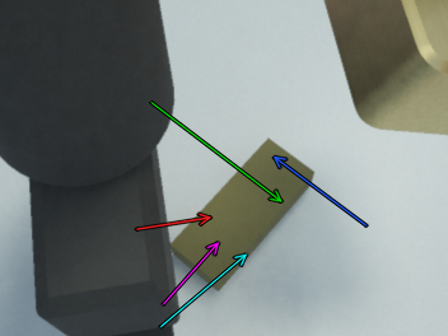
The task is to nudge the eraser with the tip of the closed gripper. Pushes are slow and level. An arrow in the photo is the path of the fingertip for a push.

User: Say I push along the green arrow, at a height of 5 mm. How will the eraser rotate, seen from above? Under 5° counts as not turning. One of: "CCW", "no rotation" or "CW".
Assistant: CW
